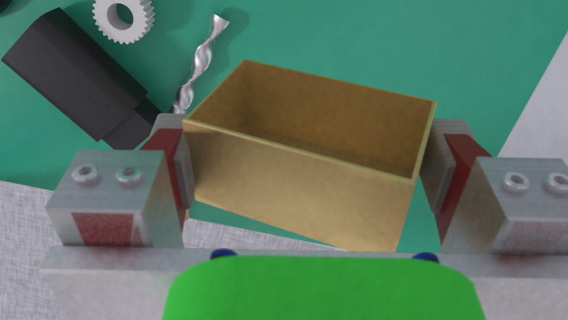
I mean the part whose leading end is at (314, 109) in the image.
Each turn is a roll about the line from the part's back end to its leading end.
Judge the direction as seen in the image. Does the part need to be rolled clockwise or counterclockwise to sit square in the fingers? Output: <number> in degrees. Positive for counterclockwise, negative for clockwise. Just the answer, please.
22
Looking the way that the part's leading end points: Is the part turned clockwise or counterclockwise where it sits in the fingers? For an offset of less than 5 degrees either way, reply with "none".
Counterclockwise
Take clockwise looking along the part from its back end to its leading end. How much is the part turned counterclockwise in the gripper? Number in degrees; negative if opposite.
22
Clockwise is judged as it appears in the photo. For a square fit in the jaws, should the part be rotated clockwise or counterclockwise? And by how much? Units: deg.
Counterclockwise, 22 degrees
